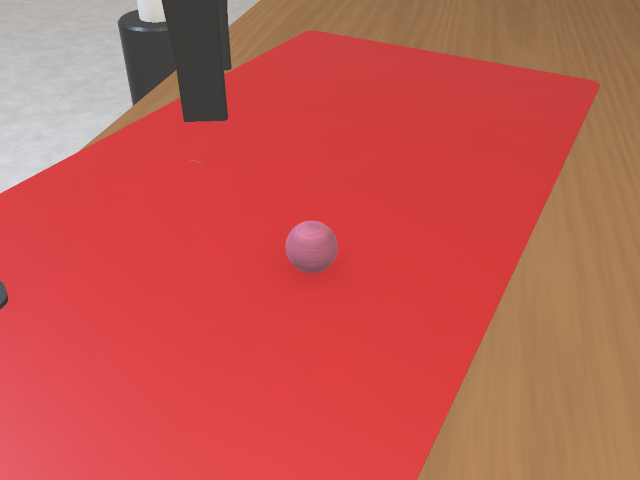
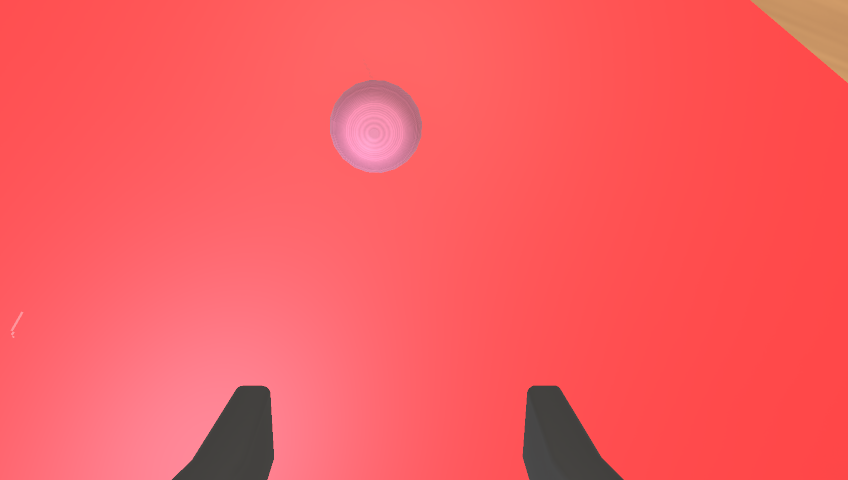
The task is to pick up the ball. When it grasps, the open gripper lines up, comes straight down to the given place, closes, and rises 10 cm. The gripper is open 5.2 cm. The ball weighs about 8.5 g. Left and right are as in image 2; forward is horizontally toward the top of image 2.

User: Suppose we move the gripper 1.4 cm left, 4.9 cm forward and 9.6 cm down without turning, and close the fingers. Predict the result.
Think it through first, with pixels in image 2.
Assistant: Open fingertips: [274, 125] and [435, 127]
Their height above the table: 1.7 cm
Way in: clear.
The fingers overlap it by 1.3 cm from their tips.
Width at the pads: 2.8 cm
Once gripped, the pads press on it about 10° from head-on.
Weight: about 8.5 g
Center of mass: [376, 126], 0.1 cm horizontally from the middle of where it's gripped
The pads can hold that.
Answer: It's held firmly, and lifts cleanly.
